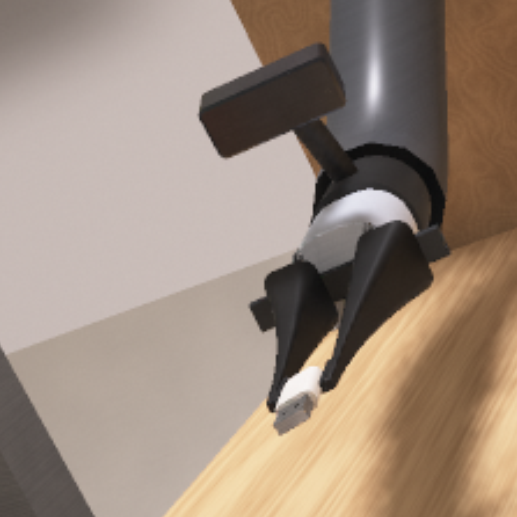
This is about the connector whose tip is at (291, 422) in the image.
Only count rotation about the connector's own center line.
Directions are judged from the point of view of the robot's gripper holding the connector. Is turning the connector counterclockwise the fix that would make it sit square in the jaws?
Yes
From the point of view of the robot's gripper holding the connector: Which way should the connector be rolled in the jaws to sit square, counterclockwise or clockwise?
Counterclockwise
